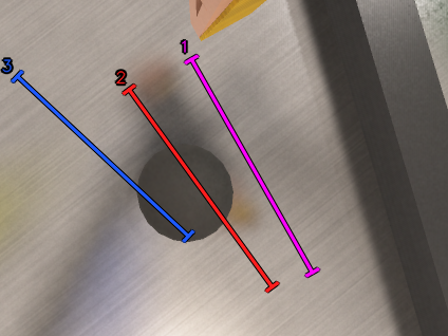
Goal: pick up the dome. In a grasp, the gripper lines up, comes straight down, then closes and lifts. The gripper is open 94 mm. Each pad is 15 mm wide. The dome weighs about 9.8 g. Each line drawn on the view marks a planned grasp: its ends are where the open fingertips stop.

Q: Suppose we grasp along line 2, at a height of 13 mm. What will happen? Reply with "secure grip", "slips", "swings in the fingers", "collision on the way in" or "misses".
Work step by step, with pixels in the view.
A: Open fingertips: (129, 89) and (272, 286)
Way in: clear.
The fingers overlap it by 7 mm from their tips.
They meet a corner or a slope.
That's too steep for friction to hold.
Answer: slips
